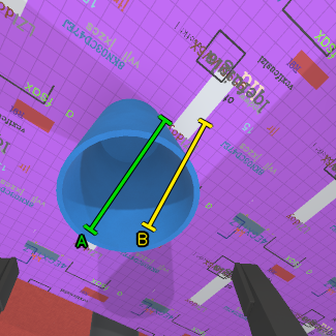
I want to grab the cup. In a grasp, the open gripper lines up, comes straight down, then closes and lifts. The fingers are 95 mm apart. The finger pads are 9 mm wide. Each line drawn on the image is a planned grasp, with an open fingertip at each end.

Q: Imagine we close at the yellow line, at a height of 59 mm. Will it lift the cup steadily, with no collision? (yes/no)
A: no
